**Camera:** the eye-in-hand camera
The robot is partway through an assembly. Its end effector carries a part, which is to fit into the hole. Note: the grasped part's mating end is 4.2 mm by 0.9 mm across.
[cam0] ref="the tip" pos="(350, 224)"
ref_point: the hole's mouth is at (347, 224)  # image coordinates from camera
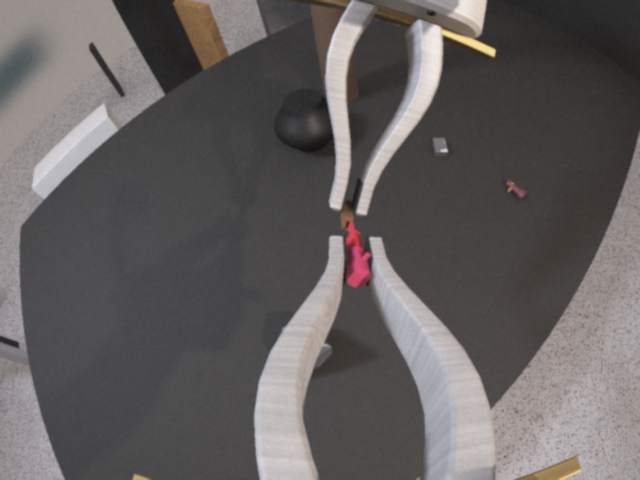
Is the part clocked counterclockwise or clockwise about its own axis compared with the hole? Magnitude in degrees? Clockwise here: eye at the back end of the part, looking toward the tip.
Unclear from this view: somewhere between 54° clockwise and 16° clockwise. A closer look or another angle would help.
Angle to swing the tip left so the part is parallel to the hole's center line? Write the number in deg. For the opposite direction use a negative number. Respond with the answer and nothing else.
-1
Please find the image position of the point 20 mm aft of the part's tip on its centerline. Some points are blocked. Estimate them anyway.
(353, 243)
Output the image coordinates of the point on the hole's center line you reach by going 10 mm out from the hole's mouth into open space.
(348, 233)
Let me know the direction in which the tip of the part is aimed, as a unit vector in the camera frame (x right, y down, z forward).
[0.00, -0.55, 0.83]
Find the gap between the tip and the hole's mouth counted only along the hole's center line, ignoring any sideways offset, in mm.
0.2
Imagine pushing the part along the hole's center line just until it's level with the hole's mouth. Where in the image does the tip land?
(350, 224)
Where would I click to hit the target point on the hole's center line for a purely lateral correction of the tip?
(347, 224)
